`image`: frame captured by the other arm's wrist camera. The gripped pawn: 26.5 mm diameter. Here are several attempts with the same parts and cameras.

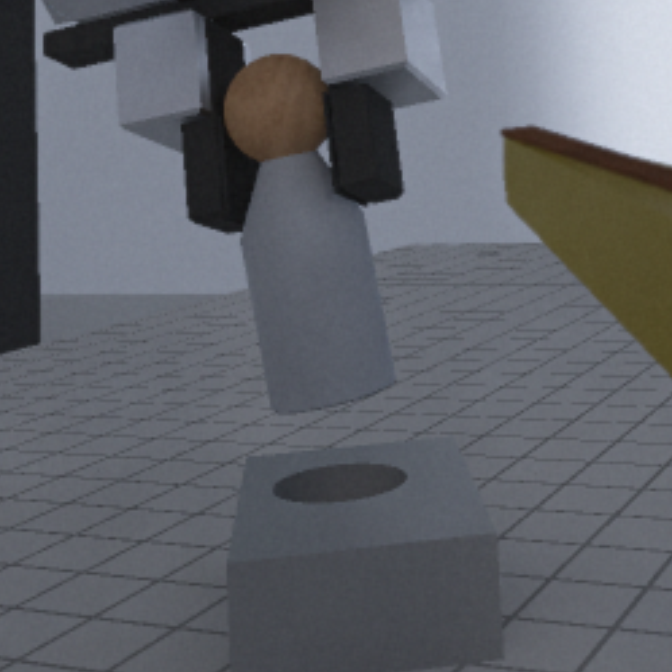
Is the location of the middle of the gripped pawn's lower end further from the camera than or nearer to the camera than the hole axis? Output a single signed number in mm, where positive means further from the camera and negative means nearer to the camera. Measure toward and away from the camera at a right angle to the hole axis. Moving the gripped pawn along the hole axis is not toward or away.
2.8
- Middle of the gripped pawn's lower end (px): [334, 395]
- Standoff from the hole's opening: 16.8 mm

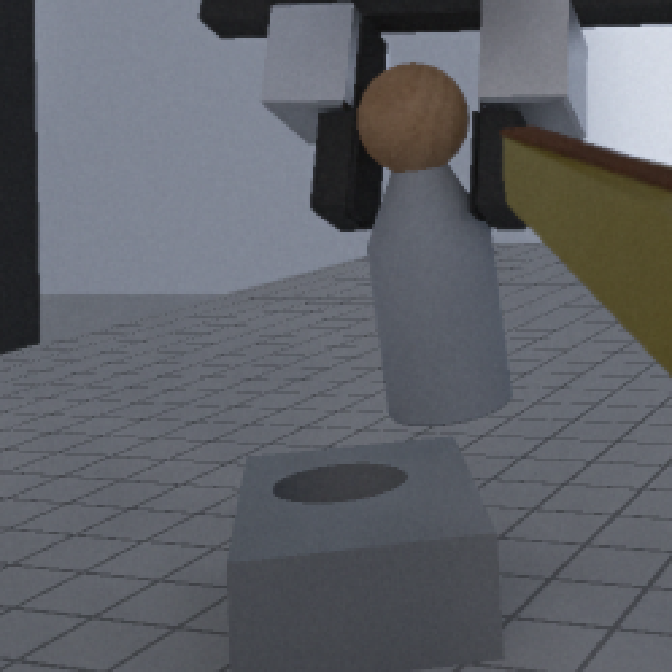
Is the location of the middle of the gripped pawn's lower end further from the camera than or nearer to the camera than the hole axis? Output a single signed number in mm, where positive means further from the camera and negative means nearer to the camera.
3.1
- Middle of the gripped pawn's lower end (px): [450, 405]
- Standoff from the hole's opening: 12.7 mm

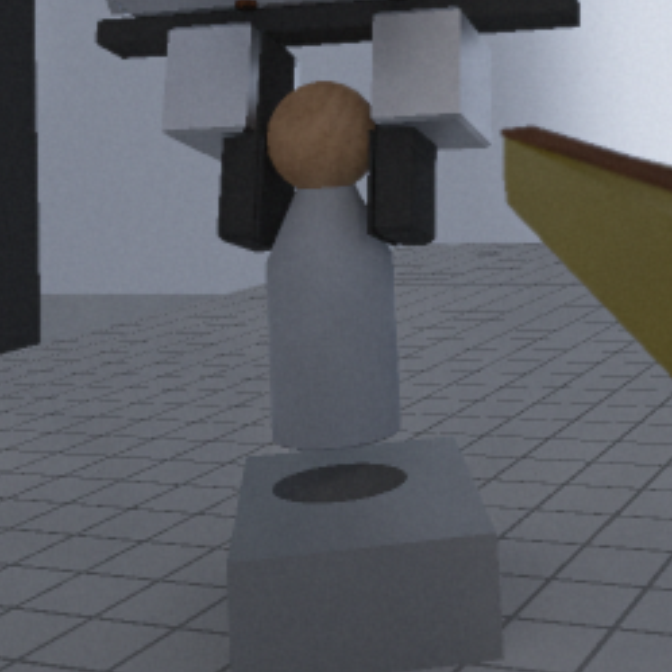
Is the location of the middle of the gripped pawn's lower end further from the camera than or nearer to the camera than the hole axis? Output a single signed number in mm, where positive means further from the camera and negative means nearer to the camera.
0.2
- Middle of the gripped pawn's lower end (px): [337, 433]
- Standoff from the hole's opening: 9.6 mm

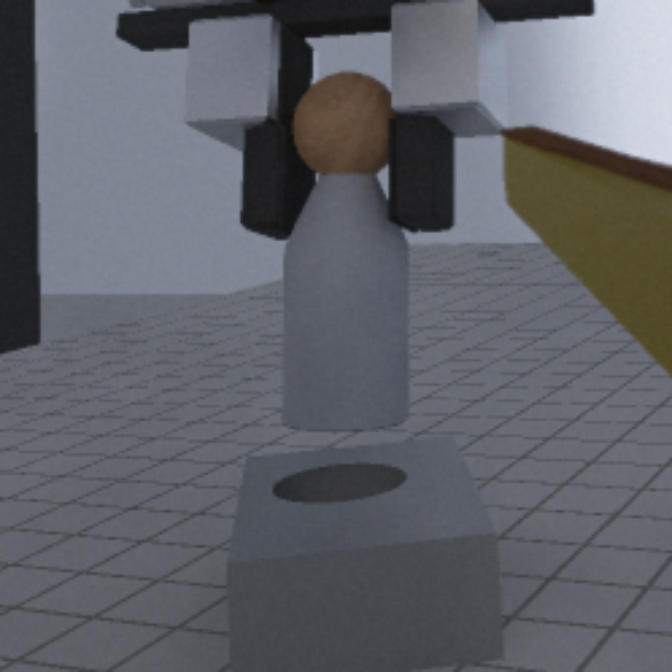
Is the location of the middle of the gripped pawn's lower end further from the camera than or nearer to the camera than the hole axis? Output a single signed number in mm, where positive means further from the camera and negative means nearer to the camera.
1.8
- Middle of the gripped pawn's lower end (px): [345, 420]
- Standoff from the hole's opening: 11.7 mm
